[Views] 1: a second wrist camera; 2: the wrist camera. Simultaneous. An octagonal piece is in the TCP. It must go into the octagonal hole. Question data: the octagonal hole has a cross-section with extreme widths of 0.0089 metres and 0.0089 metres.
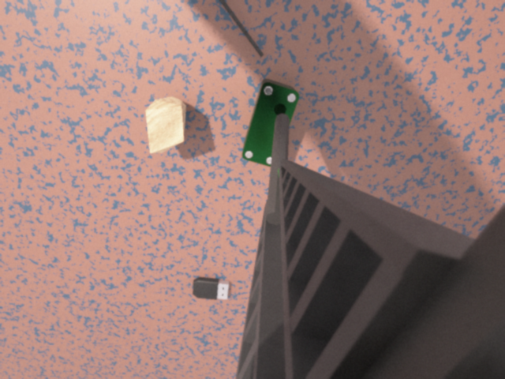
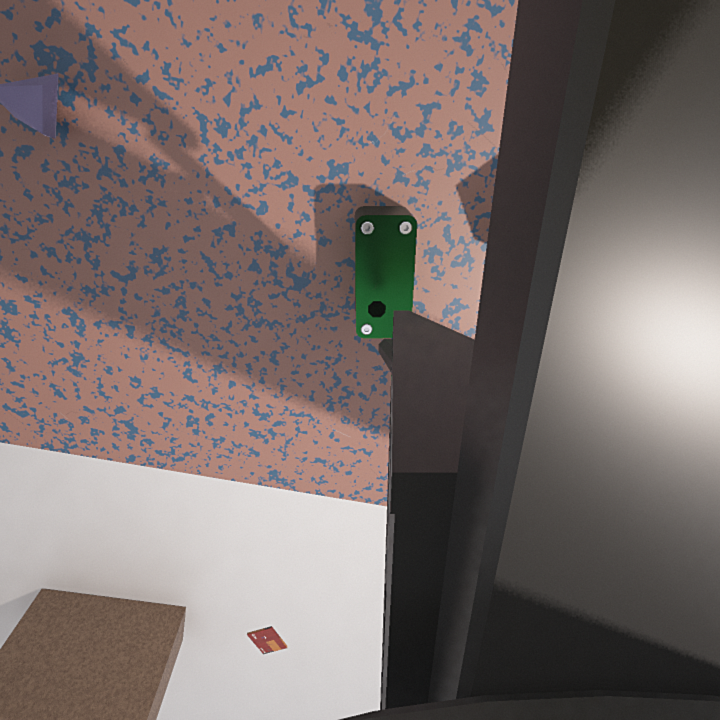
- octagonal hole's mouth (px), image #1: [280, 109]
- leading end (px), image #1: [282, 119]
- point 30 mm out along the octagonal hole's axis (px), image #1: [283, 118]
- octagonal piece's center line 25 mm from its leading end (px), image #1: [280, 145]
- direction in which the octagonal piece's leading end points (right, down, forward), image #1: [0.11, -0.71, 0.69]
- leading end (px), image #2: [387, 347]
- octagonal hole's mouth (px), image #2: [376, 309]
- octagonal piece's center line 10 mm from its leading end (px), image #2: [389, 350]
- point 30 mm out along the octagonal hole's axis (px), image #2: [380, 332]
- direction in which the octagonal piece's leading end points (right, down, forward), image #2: [-0.02, -0.11, 0.99]
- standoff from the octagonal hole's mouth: 42.8 mm
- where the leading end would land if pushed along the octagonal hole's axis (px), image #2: [381, 311]
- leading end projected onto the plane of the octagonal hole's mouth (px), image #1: [277, 107]
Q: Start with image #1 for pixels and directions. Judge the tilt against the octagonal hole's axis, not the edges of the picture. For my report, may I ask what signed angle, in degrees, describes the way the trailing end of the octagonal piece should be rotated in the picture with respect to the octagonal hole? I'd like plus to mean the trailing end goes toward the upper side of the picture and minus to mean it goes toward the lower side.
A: +19°
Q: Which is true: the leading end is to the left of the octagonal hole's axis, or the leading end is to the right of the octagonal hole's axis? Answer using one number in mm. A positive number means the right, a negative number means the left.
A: -1.7
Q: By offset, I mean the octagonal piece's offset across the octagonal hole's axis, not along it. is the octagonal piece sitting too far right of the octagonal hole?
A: no
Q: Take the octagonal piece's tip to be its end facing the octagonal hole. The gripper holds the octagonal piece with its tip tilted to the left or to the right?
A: The tip is tilted to the right.
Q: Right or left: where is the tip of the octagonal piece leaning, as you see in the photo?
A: right
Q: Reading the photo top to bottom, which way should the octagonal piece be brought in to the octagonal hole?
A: Toward the bottom
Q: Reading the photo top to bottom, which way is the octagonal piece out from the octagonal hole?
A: Toward the top
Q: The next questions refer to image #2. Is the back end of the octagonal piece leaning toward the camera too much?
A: Yes
